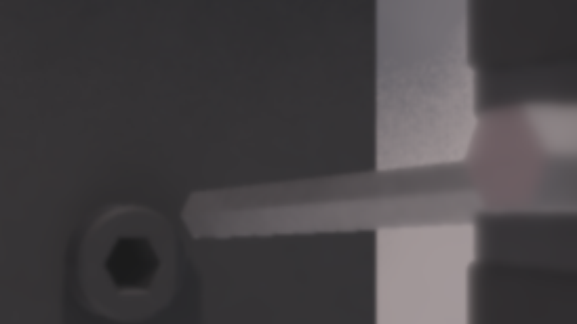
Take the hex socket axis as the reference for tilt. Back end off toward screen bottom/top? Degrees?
Toward screen top, 5.0°
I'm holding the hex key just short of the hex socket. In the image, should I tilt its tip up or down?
Up
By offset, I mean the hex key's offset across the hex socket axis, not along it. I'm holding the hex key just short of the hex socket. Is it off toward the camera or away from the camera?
It's off away from the camera.
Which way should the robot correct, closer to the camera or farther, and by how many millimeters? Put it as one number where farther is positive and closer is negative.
-5.0 mm
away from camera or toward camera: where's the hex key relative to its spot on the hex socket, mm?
away from camera, 5.0 mm
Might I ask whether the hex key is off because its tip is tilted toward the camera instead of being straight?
Yes
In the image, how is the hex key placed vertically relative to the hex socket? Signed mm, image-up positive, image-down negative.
+4.5 mm
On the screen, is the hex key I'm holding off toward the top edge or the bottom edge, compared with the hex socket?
top
